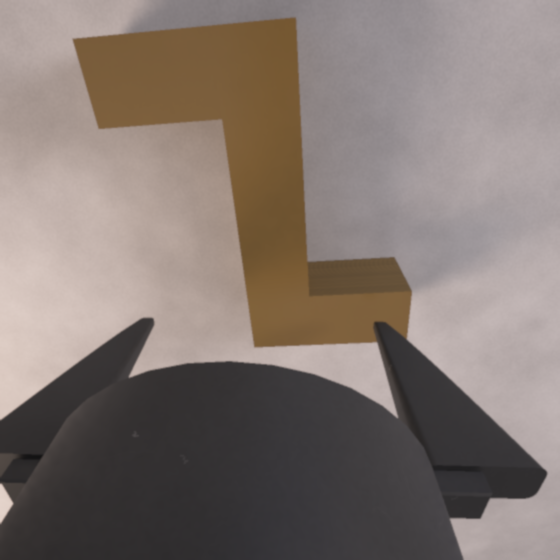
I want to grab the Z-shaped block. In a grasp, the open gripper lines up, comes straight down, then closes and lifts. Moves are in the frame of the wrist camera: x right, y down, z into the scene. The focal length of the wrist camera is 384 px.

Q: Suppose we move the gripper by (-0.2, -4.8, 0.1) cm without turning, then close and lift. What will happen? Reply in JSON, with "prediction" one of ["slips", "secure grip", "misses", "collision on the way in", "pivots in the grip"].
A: {"prediction": "secure grip"}

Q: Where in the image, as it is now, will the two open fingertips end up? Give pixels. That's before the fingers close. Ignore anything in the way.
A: (148, 195) and (366, 197)

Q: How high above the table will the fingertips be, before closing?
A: 1.7 cm

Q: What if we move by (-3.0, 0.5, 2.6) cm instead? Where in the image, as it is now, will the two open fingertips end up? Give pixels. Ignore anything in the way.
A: (107, 325) and (292, 329)

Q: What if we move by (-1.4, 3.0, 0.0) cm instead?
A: (117, 400) and (336, 405)

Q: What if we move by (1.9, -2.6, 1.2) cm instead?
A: (208, 255) and (412, 258)
